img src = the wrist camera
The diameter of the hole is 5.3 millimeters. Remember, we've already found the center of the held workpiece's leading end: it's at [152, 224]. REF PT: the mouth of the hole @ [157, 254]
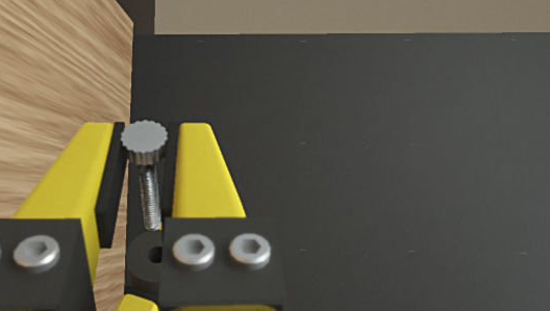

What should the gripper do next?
It's lined up and straight, so push it straight in.
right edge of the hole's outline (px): [167, 253]
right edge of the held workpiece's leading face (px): [160, 223]
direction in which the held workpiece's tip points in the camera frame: [-0.07, 0.70, 0.71]
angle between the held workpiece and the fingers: 80.3°
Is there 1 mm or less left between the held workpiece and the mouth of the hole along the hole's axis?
no
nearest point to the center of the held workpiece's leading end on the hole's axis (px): [154, 225]
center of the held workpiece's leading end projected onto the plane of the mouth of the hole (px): [155, 254]
